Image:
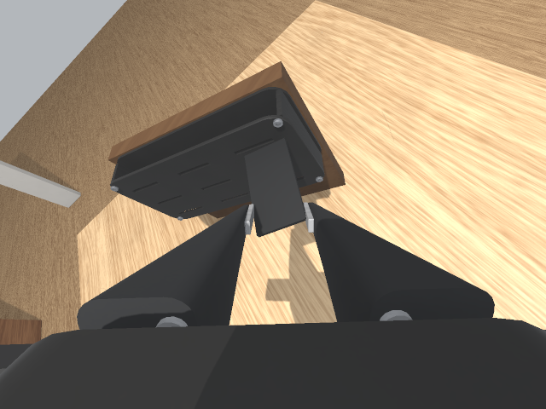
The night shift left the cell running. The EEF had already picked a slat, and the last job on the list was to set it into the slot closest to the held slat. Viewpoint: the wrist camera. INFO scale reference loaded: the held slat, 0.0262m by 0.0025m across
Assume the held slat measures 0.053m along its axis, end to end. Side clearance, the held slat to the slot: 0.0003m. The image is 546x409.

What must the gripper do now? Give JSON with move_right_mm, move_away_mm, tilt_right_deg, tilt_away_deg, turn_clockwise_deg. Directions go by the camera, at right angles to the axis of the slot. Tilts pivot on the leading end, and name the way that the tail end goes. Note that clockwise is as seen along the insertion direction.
{"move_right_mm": -6.7, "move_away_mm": 2.8, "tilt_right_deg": -8, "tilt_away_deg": 6, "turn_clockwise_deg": -4}

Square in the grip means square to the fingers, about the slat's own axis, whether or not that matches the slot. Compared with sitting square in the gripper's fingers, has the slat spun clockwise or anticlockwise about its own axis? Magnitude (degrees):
Anticlockwise, 22°
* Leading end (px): (264, 148)
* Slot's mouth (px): (253, 146)
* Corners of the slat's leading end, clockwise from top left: (244, 155), (284, 137), (285, 140), (246, 158)
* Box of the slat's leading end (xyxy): [244, 137, 285, 158]
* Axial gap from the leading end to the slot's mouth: 3.1 mm
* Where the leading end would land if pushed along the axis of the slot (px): (264, 143)
